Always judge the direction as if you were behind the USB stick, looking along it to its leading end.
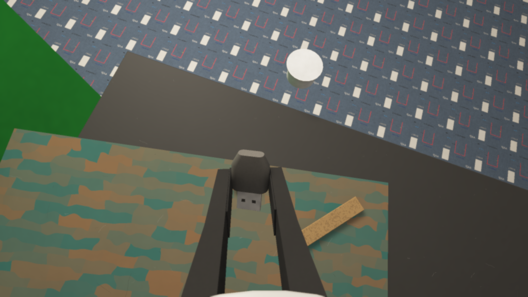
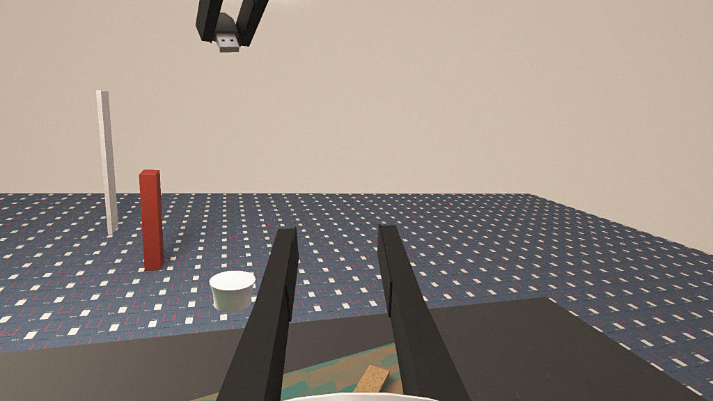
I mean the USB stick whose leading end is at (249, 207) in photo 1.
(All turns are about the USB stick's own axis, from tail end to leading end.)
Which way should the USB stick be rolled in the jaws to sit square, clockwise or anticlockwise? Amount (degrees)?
Anticlockwise, 11 degrees
